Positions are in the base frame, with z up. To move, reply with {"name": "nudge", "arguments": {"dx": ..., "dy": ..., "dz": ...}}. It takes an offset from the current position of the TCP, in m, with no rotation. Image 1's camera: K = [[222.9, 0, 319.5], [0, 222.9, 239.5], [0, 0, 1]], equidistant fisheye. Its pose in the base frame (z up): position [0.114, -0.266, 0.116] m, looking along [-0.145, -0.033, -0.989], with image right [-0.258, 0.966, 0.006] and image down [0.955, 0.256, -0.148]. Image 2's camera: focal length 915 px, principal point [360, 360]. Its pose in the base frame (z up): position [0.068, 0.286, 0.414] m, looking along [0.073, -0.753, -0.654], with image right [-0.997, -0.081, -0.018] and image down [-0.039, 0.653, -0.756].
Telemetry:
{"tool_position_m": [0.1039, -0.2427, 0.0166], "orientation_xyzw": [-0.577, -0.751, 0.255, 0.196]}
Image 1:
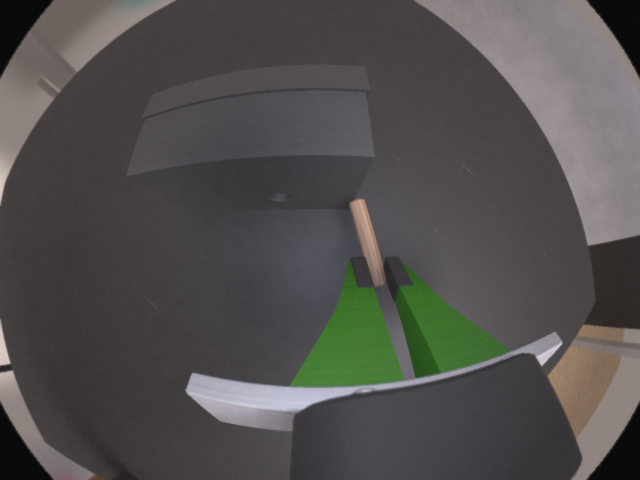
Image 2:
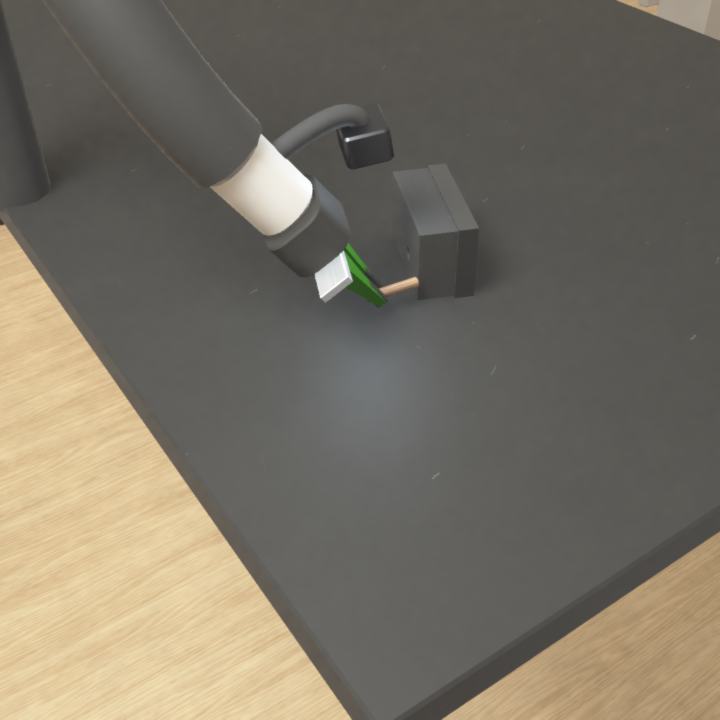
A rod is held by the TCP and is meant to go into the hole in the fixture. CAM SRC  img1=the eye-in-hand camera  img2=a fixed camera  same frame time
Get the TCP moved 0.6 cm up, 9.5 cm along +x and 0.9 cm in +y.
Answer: {"name": "nudge", "arguments": {"dx": 0.0950, "dy": 0.0090, "dz": 0.0060}}

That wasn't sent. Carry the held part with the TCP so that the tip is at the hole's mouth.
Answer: {"name": "nudge", "arguments": {"dx": 0.0082, "dy": -0.0341, "dz": 0.0014}}
